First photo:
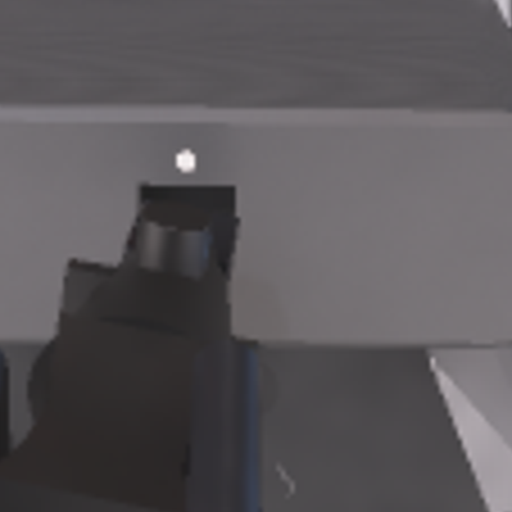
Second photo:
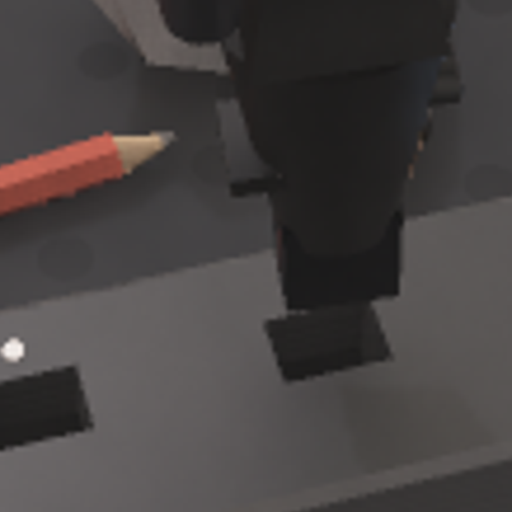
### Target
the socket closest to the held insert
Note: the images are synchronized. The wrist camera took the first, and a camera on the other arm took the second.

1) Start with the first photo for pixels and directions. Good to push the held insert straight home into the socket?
Not yet. Tilt the held insert's rear end 5° right and 3° to the far side, pivoting on its tip. Turn it 8° counterclockwise, as seen from its rear end. Move the held insert 1.6 mm to the far side. Then guide it straight in.
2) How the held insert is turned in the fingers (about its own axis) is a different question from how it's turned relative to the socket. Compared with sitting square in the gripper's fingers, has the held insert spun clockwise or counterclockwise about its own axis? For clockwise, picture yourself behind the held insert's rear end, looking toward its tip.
clockwise
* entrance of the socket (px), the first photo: [186, 215]
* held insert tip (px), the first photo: [187, 236]
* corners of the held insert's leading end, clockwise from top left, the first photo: [146, 199], [238, 217], [229, 273], [137, 256]
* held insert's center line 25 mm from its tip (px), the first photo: [152, 343]
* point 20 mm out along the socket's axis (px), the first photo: [179, 303]
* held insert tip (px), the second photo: [336, 276]
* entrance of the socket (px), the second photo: [327, 339]
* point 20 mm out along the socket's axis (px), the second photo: [350, 221]
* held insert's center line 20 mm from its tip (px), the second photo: [335, 140]
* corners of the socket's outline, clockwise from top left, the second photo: [262, 321], [369, 297], [393, 358], [284, 383]
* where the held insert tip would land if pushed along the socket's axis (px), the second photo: [327, 325]
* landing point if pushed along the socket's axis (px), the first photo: [190, 202]
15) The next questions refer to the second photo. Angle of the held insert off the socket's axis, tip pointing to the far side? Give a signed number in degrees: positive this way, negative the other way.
0
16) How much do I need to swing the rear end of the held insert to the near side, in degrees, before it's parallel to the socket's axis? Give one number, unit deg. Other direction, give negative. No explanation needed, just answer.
0
